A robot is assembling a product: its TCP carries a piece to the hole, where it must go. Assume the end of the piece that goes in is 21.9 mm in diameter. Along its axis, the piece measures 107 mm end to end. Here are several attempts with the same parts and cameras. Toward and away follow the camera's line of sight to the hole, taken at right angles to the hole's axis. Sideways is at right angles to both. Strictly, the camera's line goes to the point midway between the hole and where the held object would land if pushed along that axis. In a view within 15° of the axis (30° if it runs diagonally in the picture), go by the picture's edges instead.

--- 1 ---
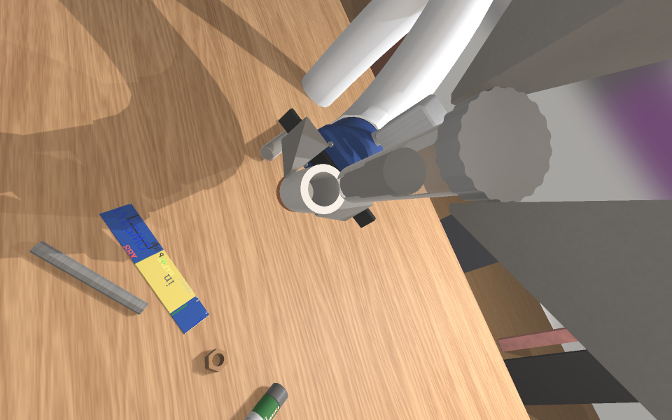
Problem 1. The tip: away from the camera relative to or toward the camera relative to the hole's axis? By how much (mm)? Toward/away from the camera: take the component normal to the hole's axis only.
away, 7.1 mm
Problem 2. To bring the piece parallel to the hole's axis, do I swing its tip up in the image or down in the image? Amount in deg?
up, 2°
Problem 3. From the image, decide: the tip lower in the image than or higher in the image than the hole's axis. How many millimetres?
higher, 0.8 mm
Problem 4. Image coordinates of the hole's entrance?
(324, 189)
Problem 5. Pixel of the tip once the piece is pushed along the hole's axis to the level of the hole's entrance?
(333, 186)

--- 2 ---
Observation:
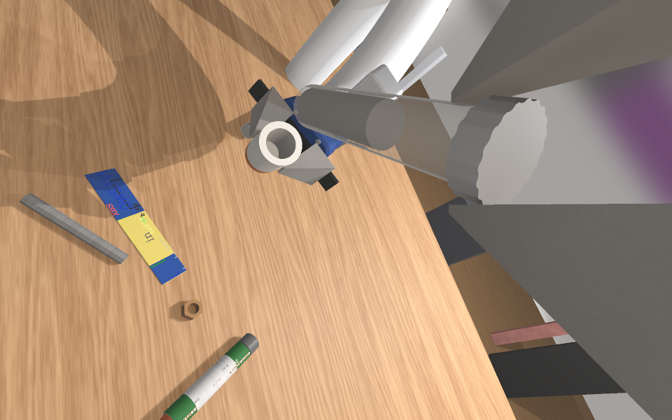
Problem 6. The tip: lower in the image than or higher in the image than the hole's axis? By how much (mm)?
higher, 5.7 mm
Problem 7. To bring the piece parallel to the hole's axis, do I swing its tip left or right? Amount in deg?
right, 7°
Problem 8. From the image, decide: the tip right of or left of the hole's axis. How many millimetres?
left, 3.8 mm
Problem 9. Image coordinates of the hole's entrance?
(281, 143)
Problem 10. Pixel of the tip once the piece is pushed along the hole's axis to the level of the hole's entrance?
(276, 135)

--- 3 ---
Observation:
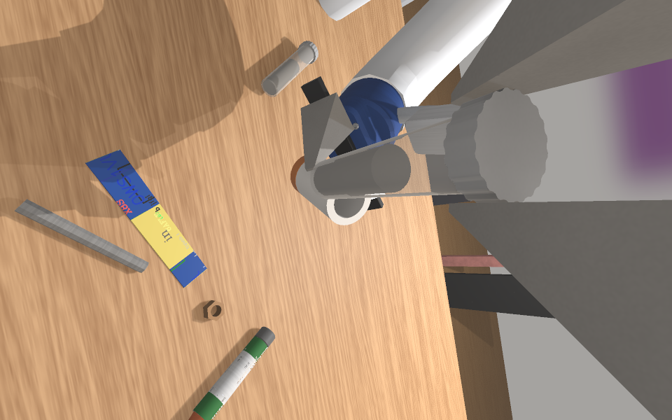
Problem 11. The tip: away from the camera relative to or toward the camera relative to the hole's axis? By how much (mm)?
toward, 25.0 mm
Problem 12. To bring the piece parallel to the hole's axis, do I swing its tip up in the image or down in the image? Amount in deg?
up, 16°
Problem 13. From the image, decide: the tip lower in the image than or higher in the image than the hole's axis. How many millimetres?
higher, 3.5 mm
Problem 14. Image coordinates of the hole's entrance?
(349, 201)
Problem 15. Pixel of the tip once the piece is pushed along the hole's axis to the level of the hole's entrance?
(324, 177)

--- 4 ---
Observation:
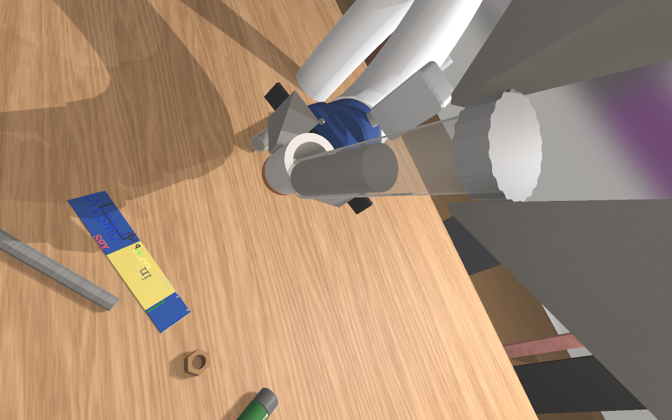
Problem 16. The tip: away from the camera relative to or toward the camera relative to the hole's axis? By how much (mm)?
toward, 11.5 mm
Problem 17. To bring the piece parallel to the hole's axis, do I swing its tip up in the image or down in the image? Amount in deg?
down, 5°
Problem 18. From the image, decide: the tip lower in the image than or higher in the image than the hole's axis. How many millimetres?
lower, 7.6 mm
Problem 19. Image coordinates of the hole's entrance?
(312, 161)
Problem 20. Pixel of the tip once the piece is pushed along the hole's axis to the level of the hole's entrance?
(299, 180)

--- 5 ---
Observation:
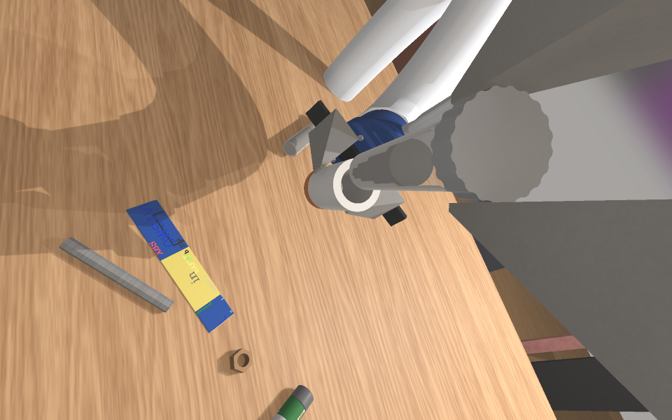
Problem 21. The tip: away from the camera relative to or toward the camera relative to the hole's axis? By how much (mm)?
away, 2.7 mm
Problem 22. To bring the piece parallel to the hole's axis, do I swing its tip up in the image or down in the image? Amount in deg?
down, 1°
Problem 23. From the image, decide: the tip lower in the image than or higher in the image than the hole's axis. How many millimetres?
higher, 7.4 mm
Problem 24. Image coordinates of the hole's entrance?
(357, 185)
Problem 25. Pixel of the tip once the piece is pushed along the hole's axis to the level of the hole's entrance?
(360, 172)

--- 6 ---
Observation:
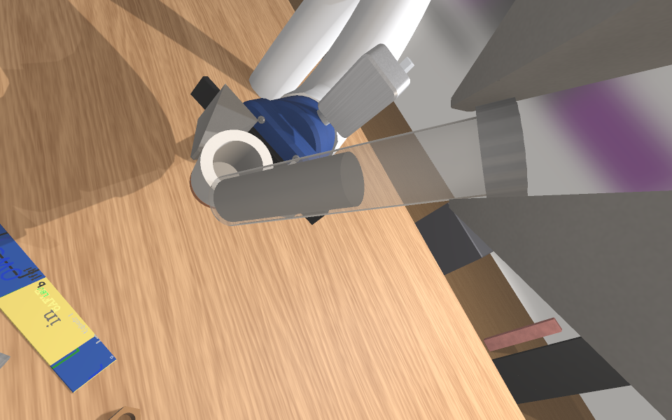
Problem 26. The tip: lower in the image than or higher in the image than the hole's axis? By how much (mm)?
lower, 17.6 mm
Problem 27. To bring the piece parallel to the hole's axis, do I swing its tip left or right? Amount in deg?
right, 31°
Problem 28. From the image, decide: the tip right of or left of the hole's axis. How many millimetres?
left, 5.2 mm
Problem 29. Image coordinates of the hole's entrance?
(239, 164)
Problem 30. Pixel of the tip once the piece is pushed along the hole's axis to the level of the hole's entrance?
(225, 202)

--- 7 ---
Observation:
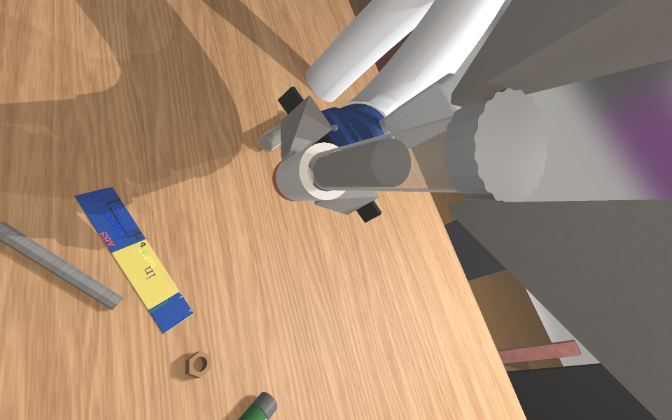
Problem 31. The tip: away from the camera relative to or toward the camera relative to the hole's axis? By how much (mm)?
toward, 0.1 mm
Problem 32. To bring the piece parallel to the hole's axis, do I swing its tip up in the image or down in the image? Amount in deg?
down, 3°
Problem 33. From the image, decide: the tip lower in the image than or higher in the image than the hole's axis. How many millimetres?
higher, 0.1 mm
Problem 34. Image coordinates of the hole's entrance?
(326, 171)
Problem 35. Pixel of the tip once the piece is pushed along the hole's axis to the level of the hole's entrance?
(326, 171)
